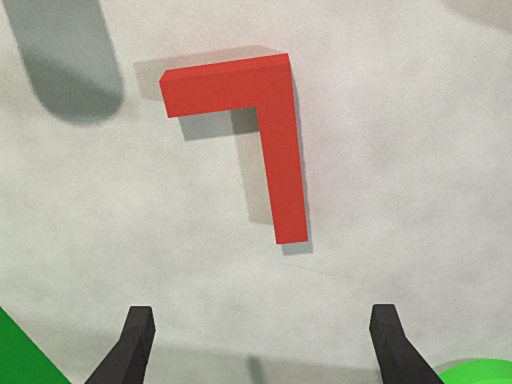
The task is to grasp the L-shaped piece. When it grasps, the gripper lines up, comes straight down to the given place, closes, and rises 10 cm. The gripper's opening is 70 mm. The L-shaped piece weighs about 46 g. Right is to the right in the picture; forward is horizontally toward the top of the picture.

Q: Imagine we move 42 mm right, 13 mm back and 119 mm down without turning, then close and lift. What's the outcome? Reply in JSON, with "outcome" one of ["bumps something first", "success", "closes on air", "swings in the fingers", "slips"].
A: {"outcome": "bumps something first"}
